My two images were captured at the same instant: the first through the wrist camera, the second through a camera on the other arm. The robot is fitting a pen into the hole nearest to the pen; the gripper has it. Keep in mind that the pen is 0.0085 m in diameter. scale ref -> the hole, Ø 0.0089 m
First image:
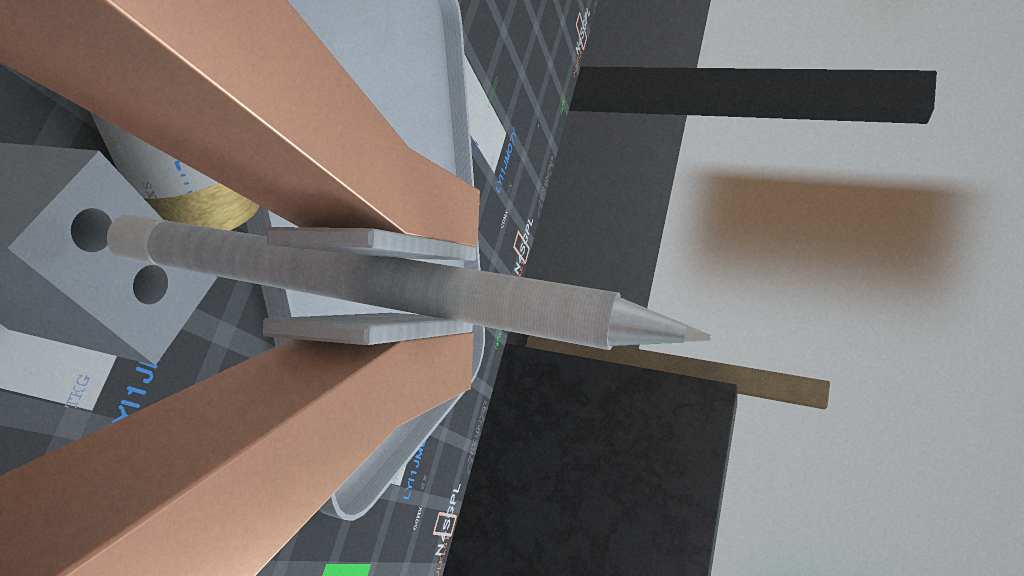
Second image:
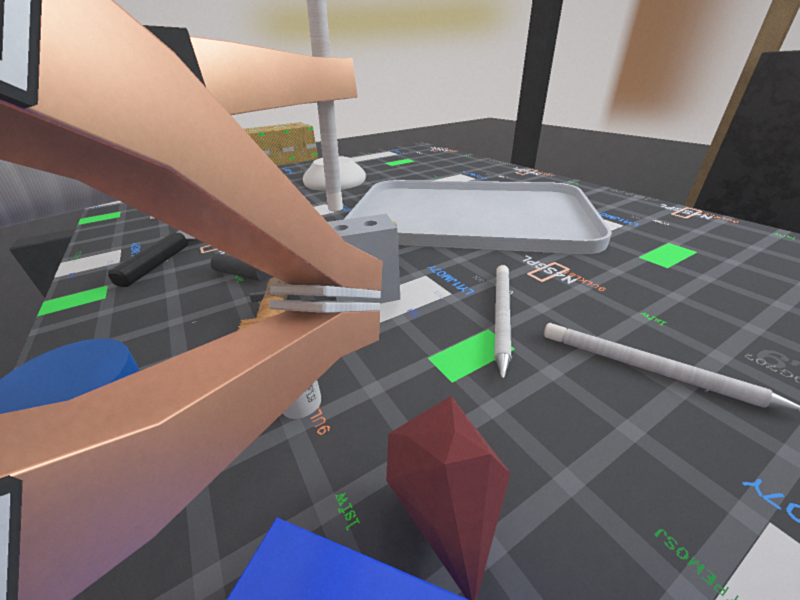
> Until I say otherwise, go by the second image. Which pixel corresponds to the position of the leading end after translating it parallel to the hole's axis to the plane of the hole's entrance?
(338, 229)
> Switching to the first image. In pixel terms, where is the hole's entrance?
(92, 230)
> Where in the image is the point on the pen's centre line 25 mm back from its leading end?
(227, 254)
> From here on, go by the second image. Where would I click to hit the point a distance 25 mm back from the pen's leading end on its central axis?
(331, 165)
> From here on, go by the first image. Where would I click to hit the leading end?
(123, 235)
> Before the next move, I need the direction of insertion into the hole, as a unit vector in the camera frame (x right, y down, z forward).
[-0.92, -0.13, 0.37]
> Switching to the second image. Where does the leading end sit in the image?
(335, 209)
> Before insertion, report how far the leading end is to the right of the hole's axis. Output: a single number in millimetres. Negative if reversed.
-1.8
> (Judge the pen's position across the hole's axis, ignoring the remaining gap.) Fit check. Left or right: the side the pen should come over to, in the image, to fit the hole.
Right
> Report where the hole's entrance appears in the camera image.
(341, 227)
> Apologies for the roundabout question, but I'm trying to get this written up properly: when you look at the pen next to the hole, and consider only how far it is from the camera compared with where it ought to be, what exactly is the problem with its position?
It's too close to the camera
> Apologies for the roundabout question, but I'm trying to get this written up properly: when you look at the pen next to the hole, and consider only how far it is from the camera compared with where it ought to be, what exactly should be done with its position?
Move it farther from the camera
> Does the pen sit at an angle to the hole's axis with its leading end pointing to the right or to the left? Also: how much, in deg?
Left, 3.0°
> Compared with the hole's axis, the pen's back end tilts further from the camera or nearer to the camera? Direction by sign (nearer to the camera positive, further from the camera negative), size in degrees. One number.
-1.0
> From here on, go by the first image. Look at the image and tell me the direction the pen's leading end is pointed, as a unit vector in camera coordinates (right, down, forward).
[-0.94, -0.16, 0.32]
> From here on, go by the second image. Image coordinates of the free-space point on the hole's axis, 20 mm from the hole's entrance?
(336, 195)
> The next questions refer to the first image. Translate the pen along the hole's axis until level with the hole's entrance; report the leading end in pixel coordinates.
(80, 229)
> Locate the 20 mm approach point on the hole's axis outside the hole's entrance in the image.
(164, 240)
